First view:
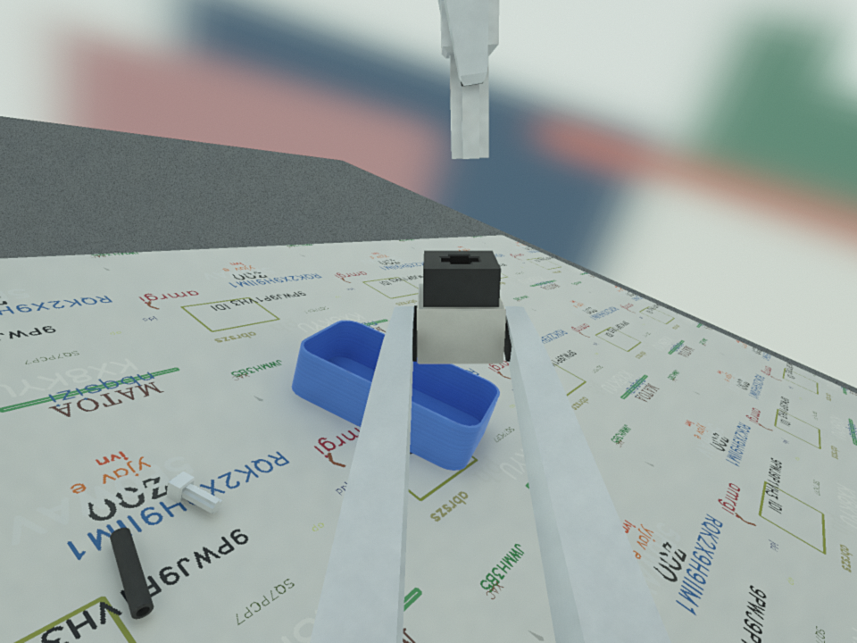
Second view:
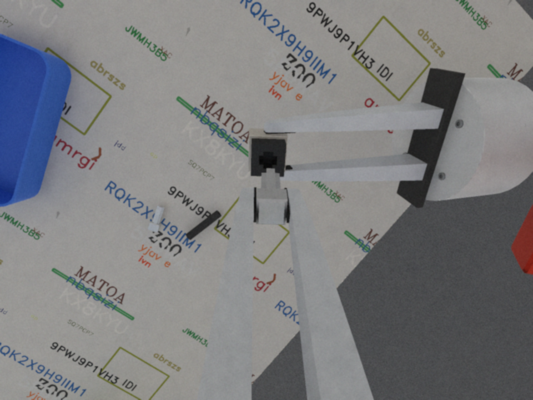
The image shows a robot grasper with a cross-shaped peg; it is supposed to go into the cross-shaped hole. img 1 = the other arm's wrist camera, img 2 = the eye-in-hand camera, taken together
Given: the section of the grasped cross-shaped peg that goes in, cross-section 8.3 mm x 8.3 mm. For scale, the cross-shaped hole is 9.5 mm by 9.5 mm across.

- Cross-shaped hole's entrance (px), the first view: (460, 259)
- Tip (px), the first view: (469, 157)
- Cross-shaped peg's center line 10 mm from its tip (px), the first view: (469, 111)
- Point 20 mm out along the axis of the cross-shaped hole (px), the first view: (461, 176)
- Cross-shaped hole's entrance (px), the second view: (268, 160)
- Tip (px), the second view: (270, 176)
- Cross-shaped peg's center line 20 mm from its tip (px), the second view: (270, 198)
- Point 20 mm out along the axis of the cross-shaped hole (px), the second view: (269, 176)
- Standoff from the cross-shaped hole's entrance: 0.0241 m
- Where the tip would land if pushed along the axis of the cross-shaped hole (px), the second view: (268, 157)
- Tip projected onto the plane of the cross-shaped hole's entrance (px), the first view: (467, 259)
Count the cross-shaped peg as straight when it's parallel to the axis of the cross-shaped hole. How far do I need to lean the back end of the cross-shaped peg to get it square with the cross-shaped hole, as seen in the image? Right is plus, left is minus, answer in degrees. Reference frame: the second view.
2°
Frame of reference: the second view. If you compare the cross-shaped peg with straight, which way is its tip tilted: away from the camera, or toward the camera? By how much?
Toward the camera, 2 degrees
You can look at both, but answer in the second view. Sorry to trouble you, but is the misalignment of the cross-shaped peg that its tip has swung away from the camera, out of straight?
No
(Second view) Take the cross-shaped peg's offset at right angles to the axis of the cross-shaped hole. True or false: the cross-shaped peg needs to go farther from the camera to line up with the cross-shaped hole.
True
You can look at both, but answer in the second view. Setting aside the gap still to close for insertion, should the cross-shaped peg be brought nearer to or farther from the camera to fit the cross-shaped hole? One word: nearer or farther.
farther
